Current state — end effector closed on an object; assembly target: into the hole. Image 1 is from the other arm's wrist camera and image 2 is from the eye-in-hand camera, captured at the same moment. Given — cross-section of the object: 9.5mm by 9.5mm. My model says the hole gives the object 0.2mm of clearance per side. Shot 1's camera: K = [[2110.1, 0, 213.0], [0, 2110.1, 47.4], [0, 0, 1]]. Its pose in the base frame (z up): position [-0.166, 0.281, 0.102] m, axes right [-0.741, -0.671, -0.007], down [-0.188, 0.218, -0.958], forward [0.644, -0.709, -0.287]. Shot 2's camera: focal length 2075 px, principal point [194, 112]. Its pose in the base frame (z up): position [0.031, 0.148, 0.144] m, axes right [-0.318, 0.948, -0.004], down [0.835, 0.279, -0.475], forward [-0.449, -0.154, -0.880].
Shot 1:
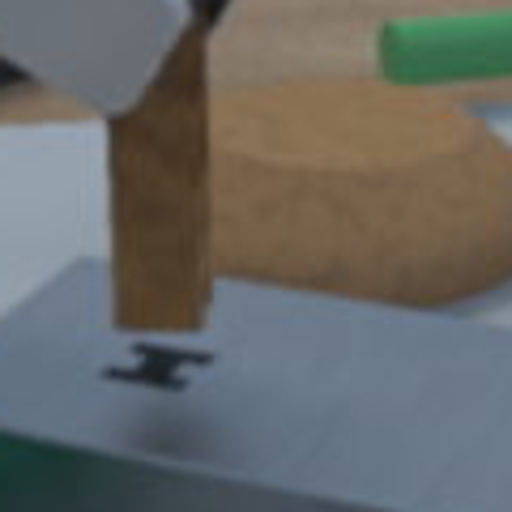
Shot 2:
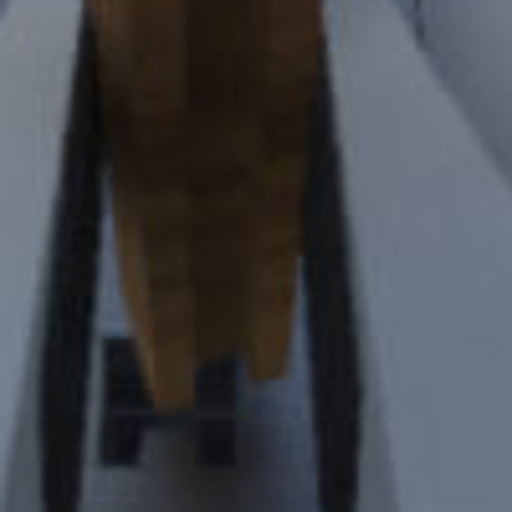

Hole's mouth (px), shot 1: [157, 365]
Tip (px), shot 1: [165, 316]
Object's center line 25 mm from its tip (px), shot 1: [157, 95]
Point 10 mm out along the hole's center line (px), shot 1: [156, 281]
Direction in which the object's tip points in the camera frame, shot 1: [0.03, 0.96, 0.27]
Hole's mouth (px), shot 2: [169, 399]
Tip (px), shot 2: [203, 334]
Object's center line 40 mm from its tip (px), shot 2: [199, 62]
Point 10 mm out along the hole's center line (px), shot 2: [167, 348]
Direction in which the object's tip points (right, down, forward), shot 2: [0.01, 0.46, 0.89]
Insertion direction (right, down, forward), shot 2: [0.00, 0.47, 0.88]
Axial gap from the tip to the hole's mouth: 7.2 mm
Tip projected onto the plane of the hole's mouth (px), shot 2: [203, 372]
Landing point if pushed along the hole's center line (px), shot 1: [165, 377]
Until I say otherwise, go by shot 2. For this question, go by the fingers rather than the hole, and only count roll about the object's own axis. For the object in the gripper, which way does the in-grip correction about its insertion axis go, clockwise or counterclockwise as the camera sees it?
clockwise
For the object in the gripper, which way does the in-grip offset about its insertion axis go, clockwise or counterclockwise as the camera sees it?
counterclockwise
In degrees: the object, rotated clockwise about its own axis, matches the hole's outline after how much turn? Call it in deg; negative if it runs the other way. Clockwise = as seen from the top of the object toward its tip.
17.1
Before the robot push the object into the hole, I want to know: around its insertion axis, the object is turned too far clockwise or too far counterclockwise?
Too far counterclockwise
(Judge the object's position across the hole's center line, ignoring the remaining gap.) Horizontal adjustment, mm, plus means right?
-2.5 mm
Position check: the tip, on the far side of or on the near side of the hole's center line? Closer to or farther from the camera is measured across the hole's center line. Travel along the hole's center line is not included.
Far side
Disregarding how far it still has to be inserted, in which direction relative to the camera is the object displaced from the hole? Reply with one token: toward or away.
away
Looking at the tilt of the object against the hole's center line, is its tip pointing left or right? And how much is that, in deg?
Right, 0.3°
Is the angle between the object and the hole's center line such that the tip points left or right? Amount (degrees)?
Right, 0.3°
